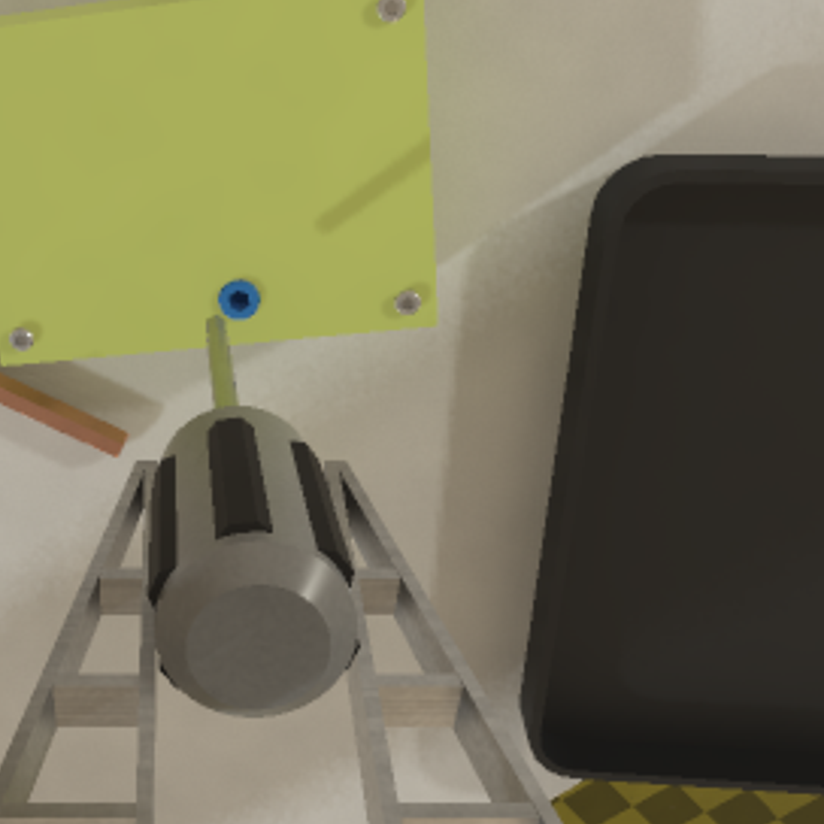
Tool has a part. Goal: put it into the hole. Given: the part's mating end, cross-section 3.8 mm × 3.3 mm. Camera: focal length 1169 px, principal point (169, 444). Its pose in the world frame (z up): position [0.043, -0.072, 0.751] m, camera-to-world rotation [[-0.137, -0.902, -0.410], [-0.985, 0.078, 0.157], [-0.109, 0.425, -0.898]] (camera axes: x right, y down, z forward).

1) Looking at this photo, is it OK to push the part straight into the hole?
Not yet. Swing the part's rear end 6° to the left and 5° further from the camera, pivoting on its tip. Turn it 8° anticlockwise, as seen from its rear end. Move the part 3.5 mm to the right and 1.4 mm nearer to the camera. Then guide it straight in.

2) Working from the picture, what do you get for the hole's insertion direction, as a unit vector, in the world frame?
[0.00, 0.00, -1.00]

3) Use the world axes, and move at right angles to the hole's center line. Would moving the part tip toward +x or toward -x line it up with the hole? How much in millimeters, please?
+x, 0.3 mm

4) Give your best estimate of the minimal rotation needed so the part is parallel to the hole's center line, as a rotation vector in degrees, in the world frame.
[-7, -3, 0]

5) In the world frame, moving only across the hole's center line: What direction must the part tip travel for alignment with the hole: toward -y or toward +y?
-y
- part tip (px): (215, 324)
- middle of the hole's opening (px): (239, 301)
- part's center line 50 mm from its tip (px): (228, 420)
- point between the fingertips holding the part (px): (240, 477)
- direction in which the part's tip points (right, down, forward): [0.00, -0.37, 0.93]
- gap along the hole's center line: 11.4 mm
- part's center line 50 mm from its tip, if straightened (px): (189, 438)
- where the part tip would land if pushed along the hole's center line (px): (219, 304)
